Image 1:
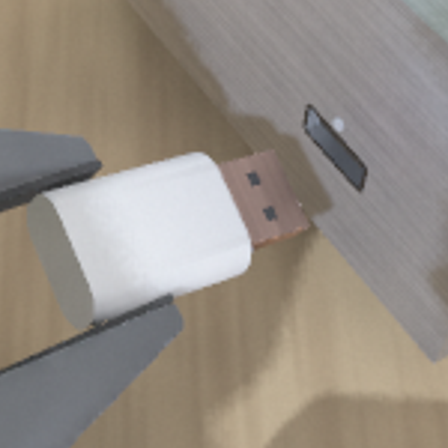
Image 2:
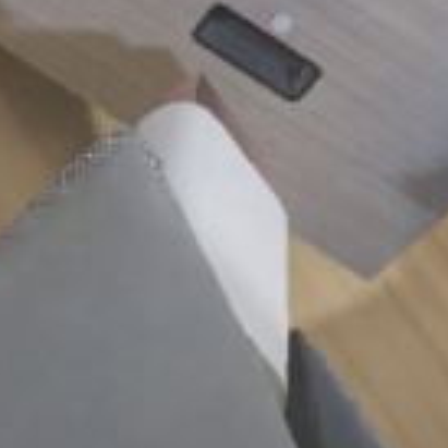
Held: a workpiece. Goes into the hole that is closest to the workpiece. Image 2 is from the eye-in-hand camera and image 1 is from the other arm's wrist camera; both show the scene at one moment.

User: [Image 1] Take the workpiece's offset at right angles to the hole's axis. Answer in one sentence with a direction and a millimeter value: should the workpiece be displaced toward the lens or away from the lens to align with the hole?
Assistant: It should be displaced 4.1 mm toward the lens.

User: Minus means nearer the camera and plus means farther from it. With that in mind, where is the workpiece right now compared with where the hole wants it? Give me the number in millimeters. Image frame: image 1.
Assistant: +4.1 mm

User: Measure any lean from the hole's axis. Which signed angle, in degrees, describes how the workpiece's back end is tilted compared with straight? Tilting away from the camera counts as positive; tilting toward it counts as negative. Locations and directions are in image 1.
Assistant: -17°

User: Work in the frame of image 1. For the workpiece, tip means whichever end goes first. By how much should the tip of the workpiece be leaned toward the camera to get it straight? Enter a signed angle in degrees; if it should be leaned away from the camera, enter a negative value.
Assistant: 17°

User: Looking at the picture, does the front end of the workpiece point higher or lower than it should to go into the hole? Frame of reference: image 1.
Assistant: lower

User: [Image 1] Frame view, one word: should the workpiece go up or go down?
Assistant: up

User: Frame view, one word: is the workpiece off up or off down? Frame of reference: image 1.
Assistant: down

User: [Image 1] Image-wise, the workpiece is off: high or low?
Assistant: Low

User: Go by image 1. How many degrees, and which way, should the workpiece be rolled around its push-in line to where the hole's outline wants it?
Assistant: 21° counterclockwise.

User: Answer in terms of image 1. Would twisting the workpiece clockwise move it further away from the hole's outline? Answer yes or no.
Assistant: Yes

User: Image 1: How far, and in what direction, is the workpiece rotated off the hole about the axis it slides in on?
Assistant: 21 degrees clockwise
